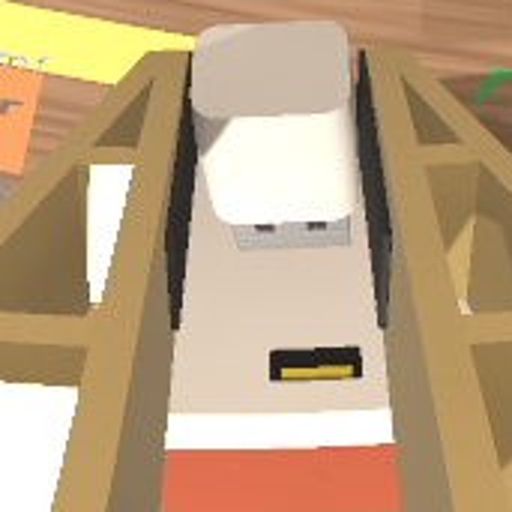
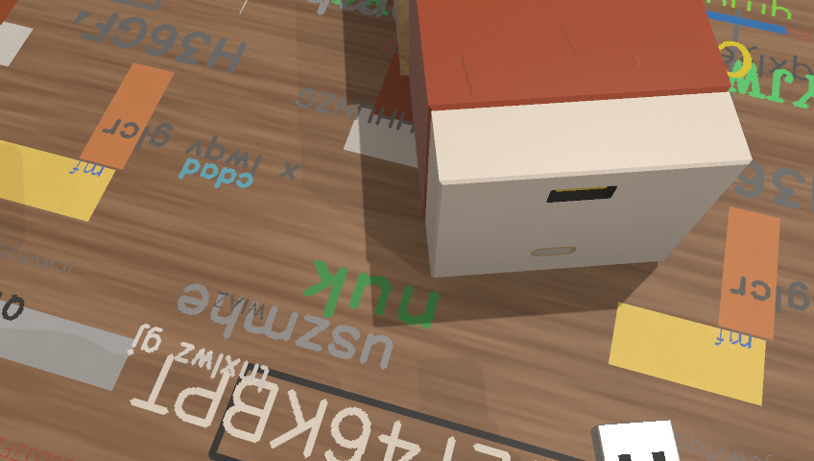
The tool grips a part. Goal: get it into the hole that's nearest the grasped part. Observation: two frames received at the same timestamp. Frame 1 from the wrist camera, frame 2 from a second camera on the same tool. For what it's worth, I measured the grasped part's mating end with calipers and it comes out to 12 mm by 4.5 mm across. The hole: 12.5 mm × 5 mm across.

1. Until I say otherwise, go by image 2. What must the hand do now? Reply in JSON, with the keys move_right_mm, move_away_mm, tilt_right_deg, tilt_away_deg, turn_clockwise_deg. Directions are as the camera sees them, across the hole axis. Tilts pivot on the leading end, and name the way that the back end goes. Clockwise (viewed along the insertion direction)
{"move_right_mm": 0.0, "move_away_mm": -0.1, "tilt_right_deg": 0, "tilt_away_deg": 0, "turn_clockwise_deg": 0}
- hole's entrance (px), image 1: (315, 364)
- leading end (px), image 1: (294, 231)
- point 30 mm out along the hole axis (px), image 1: (301, 277)
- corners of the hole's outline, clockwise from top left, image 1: (269, 349), (361, 345), (362, 378), (269, 382)
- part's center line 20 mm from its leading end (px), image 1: (280, 137)
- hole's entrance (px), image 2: (581, 194)
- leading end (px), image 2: (629, 423)
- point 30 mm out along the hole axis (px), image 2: (614, 351)
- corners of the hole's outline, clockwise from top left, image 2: (550, 190), (618, 185), (610, 198), (545, 202)
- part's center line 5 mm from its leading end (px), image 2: (636, 456)
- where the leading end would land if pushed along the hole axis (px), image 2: (581, 194)
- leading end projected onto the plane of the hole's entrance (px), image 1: (315, 363)
